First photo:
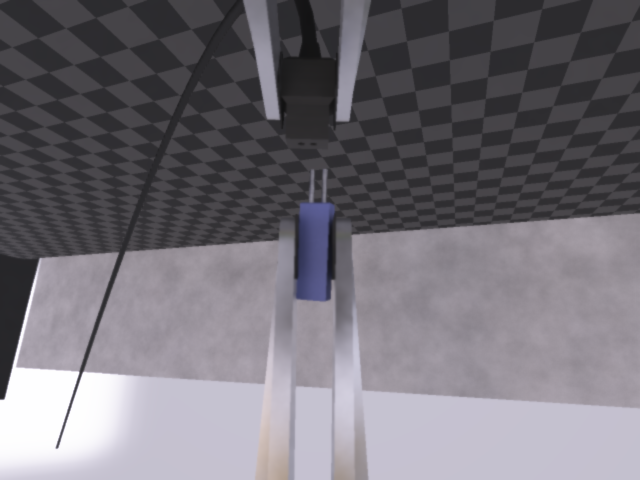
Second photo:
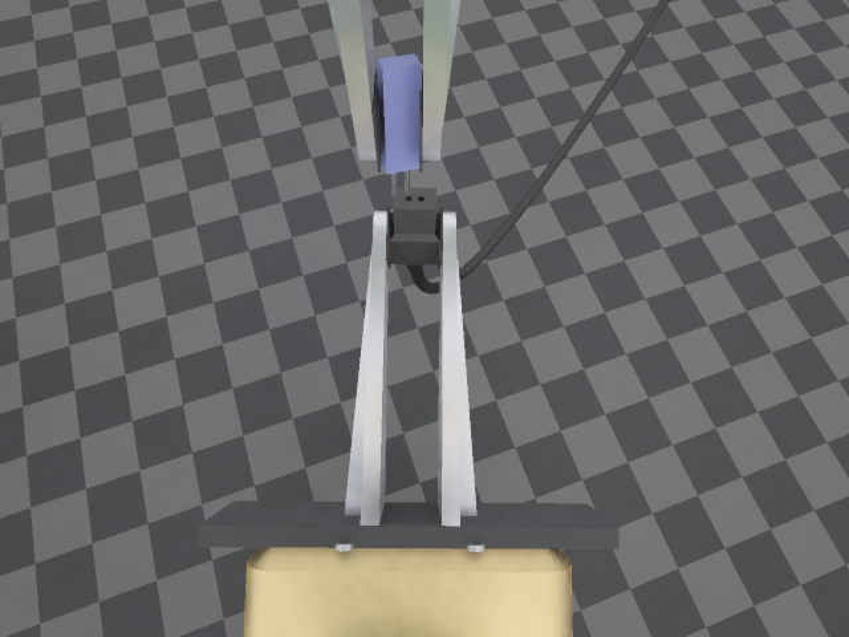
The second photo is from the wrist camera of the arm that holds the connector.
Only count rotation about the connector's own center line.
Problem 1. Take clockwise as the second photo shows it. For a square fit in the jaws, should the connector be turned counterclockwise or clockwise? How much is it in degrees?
18.4 deg clockwise
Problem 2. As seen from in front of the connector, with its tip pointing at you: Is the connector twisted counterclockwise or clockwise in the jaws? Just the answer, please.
Clockwise
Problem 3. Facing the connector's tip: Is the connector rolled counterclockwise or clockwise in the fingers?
Clockwise
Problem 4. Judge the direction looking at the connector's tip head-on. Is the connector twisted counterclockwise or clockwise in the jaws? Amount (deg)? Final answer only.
18.4 deg clockwise
